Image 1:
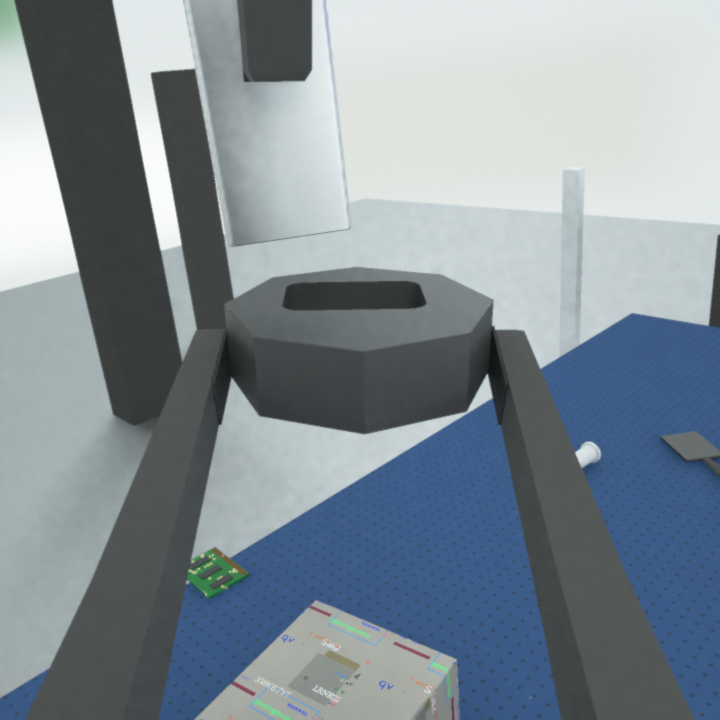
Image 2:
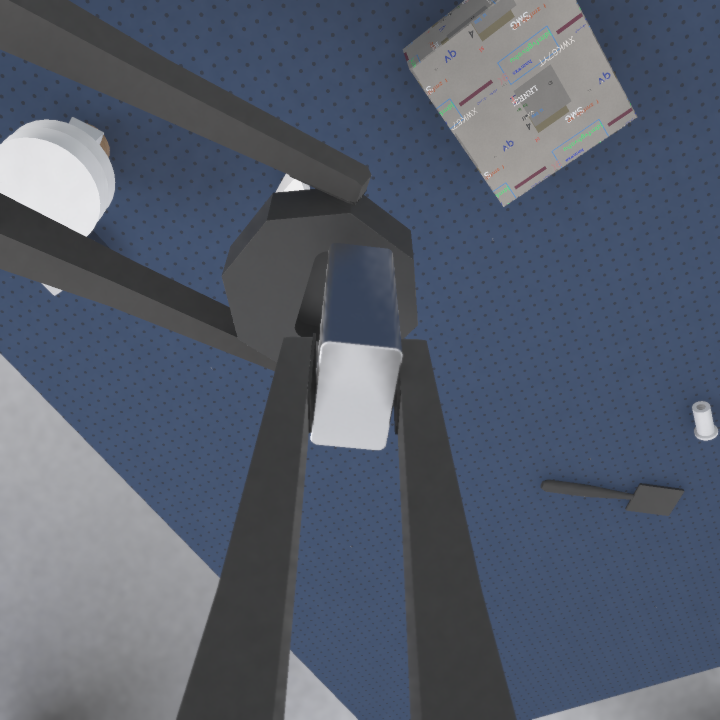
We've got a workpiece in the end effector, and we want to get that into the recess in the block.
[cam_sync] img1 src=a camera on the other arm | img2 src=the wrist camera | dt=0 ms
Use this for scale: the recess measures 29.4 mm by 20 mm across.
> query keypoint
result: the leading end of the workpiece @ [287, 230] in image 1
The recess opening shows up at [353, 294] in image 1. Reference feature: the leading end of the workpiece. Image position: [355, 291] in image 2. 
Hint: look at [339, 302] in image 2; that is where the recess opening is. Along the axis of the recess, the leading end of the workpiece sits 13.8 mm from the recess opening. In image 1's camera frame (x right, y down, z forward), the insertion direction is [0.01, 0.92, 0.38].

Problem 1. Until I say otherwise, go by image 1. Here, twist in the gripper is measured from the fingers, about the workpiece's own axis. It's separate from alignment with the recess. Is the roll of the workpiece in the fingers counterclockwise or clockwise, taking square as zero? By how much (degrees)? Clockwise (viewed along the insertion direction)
clockwise, 6°
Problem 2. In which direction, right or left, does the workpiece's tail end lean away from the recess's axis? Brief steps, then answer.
Tip at [287, 230]
20 mm back along its center line: [272, 128]
If it were straight, that would be at [282, 127]
The difference has a component of 10.0 px left
At about 5.18 px/mm, that's 10.0 / 5.18 = 1.9 mm
Its tail end leans asin(1.9 / 20) = 5° that way, so its tip points right
Answer: left
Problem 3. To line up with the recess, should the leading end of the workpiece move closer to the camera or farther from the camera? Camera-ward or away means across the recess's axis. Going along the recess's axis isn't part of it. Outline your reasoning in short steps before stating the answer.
Image 1: tip at [287, 230], recess at [353, 294]
Image 2: tip at [355, 291], recess at [339, 302]
Let g be the gap along the axis, d the offset away from image 1's camera, and s the offset to the right in image 1
s ≈ -13.4 mm
In image 1 it looks 13.3 mm out along the axis: 0.96 g + 0.29 d + 0.01 s = 13.3
In image 2 it looks 3.8 mm across the axis (right is positive): 0.98 d - 0.2 s = 3.8
Solving: g = 13.6 mm, d = 1.1 mm
Answer: closer
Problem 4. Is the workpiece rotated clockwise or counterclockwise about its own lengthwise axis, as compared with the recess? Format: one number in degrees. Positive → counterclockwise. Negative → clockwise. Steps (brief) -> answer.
Across its tip, its midline runs from [226, 239] to [346, 221]
Matched to the recess, that would run from [227, 236] to [347, 223]
So it's rolled about 10° counterclockwise
Answer: 10
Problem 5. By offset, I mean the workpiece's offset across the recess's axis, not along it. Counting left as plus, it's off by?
13.4 mm
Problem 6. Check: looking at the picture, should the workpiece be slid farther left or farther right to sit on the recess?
Farther right
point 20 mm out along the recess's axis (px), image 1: [352, 199]
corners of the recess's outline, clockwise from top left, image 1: [287, 282], [418, 280], [428, 308], [280, 310]
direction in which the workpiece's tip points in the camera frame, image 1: [0.10, 0.91, 0.40]
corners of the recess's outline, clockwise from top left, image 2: [317, 248], [391, 267], [359, 351], [291, 335]
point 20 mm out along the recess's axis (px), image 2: [337, 347]
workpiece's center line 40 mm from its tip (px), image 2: [354, 384]
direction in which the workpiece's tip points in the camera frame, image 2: [0.00, -0.55, 0.84]
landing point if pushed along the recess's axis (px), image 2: [356, 262]
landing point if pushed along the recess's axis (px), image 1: [290, 294]
